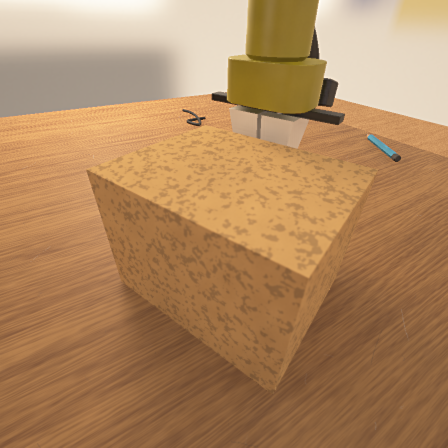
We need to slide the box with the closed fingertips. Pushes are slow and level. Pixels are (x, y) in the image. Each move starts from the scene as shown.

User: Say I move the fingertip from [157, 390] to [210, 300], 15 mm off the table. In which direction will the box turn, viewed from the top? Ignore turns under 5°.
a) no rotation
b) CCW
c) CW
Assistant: a

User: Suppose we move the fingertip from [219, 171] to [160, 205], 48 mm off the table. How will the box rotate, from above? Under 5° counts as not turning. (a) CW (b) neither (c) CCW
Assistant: c

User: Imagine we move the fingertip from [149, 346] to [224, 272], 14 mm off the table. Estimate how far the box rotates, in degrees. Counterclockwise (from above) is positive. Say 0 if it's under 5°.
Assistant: 0

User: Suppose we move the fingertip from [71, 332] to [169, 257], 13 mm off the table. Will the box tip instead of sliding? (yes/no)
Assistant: no

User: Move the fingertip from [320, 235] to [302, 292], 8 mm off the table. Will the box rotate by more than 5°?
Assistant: Yes.

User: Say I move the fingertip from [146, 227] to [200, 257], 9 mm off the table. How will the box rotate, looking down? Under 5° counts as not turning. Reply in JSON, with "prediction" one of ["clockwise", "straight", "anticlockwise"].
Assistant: {"prediction": "straight"}
